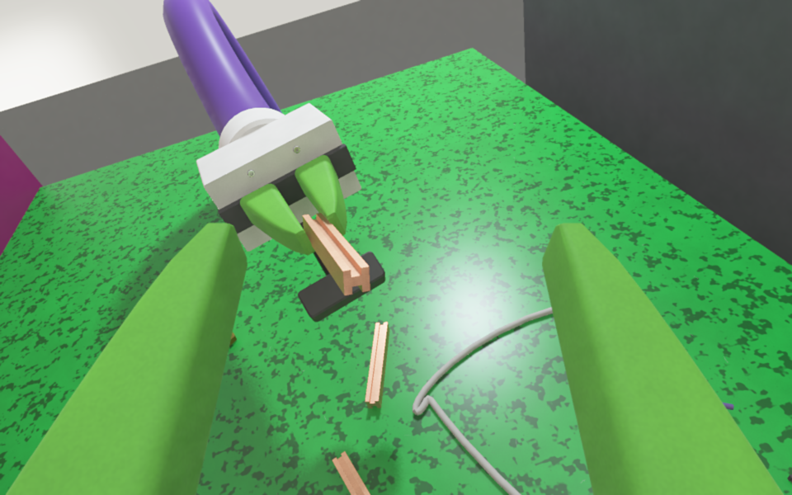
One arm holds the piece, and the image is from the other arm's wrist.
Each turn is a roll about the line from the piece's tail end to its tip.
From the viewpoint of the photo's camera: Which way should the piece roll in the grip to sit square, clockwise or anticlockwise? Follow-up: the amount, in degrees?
Anticlockwise, 22°

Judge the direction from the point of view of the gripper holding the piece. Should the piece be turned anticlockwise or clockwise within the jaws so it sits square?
Clockwise

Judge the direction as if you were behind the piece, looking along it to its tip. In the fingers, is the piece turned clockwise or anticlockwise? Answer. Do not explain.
Anticlockwise

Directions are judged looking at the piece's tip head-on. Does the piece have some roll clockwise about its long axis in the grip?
Yes
